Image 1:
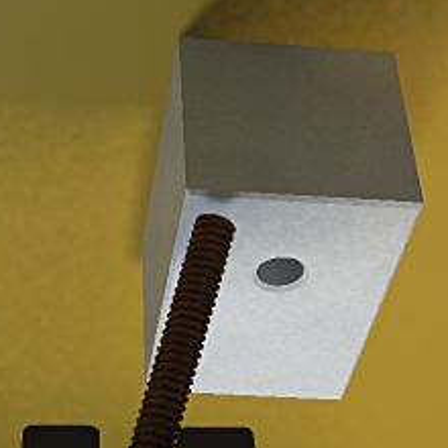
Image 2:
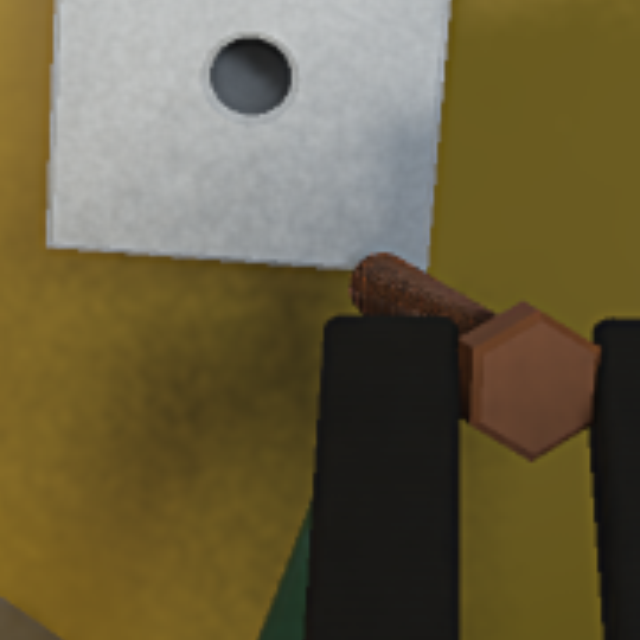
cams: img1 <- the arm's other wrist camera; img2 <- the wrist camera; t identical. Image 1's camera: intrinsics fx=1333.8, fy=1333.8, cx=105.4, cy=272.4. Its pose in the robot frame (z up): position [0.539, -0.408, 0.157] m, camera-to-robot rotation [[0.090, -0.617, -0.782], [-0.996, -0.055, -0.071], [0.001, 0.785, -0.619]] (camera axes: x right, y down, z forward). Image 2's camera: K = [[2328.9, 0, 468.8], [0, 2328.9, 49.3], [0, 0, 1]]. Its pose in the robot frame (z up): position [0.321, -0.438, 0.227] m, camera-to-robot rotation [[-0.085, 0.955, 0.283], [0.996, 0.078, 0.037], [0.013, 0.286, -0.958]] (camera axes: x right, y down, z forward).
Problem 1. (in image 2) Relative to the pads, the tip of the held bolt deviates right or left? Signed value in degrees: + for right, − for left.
-15.9
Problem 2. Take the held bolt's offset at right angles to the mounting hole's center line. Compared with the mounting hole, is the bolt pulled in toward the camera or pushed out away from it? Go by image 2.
Pushed out
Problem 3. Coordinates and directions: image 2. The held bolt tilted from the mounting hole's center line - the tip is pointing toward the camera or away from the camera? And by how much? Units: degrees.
away, 14.7 degrees
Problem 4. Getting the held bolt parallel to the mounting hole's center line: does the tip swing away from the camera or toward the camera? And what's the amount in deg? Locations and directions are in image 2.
toward, 14.7 degrees
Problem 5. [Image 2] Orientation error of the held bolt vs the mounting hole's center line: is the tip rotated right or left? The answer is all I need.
left
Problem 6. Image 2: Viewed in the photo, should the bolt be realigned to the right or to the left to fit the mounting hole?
Left
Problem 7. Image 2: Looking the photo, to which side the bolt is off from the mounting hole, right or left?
Right
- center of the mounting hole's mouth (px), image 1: (280, 275)
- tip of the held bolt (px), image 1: (215, 223)
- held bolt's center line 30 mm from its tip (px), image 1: (159, 419)
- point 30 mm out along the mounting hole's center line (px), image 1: (298, 446)
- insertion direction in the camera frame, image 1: [0.00, -0.79, 0.62]
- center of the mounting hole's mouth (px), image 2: (250, 78)
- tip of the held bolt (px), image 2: (380, 284)
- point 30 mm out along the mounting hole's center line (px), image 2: (219, 197)
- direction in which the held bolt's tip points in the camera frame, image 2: [-0.29, -0.07, 0.95]
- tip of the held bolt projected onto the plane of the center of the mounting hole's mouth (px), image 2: (381, 265)
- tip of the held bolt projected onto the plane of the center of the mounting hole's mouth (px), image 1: (214, 198)
